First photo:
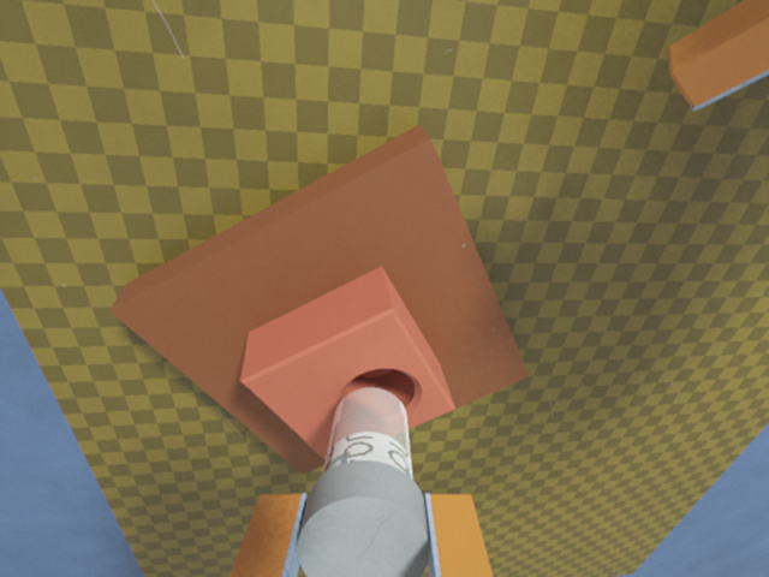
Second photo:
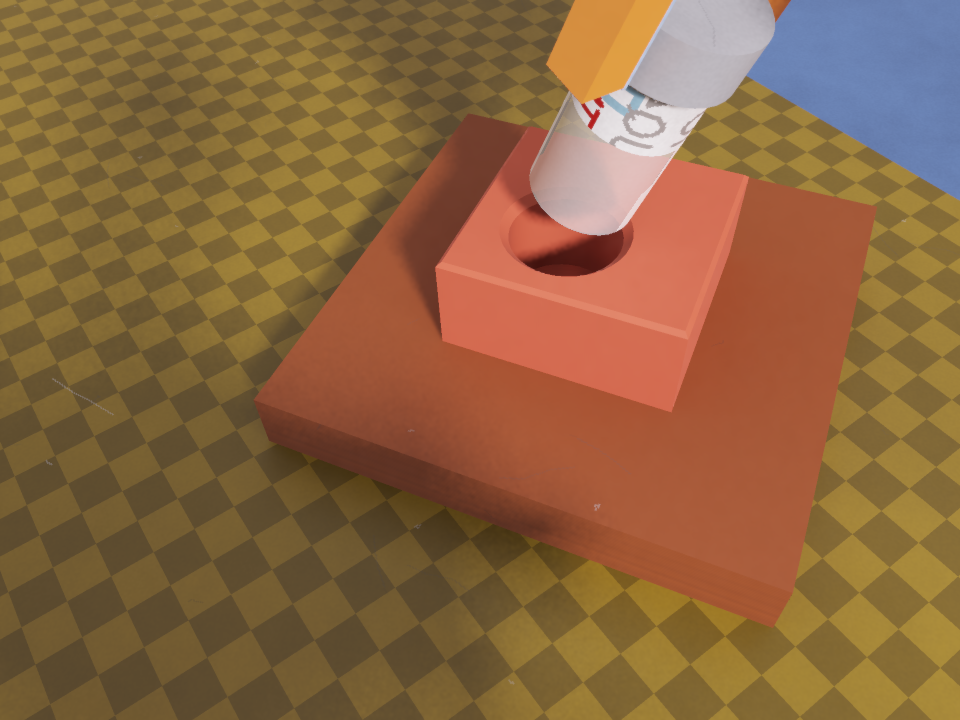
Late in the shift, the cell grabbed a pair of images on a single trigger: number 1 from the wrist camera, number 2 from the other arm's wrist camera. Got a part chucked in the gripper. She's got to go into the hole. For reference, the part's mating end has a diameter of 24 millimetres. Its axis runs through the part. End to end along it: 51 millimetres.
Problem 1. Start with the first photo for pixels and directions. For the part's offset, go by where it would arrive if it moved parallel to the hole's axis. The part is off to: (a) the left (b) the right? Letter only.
a

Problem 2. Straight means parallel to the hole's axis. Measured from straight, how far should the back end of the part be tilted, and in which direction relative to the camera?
20°, away from the camera

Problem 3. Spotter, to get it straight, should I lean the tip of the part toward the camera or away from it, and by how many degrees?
Toward the camera, 20°

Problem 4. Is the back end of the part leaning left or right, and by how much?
Left, 6°

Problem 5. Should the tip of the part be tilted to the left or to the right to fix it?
The tip should be tilted to the left.

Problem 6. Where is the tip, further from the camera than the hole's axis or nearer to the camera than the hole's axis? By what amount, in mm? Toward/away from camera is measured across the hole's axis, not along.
Further, 0.1 mm
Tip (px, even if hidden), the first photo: [370, 418]
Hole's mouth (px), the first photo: [380, 398]
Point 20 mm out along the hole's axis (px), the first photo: [389, 448]
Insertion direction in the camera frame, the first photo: [-0.14, -0.56, 0.81]
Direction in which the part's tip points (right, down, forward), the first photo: [0.00, -0.27, 0.96]
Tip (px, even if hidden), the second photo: [580, 193]
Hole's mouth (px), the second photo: [566, 229]
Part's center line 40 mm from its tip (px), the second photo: [666, 46]
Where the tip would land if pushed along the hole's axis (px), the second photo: [578, 219]
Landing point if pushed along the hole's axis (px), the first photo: [368, 401]

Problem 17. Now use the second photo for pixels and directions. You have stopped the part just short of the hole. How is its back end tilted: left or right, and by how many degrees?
Right, 19°

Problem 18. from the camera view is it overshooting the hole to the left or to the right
to the right

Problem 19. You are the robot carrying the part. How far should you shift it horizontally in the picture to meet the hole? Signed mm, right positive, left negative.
-2.6 mm

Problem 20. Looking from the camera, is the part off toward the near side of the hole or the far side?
Far side

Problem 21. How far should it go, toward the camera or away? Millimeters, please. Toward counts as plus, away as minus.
+3.5 mm
